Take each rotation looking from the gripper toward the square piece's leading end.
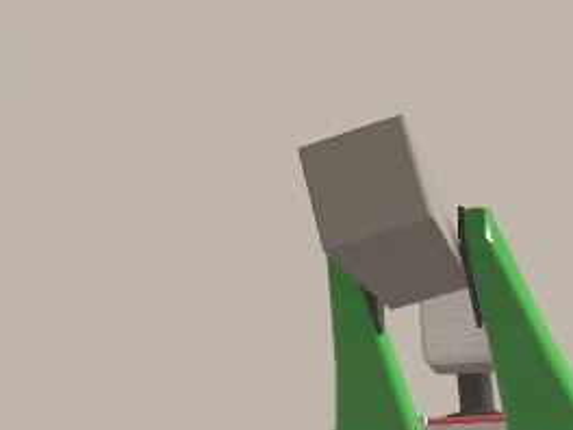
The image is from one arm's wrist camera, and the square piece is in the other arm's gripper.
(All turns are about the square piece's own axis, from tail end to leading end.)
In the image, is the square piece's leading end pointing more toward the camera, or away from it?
toward
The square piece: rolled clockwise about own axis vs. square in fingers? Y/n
yes
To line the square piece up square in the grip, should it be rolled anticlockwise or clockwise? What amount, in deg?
12° anticlockwise
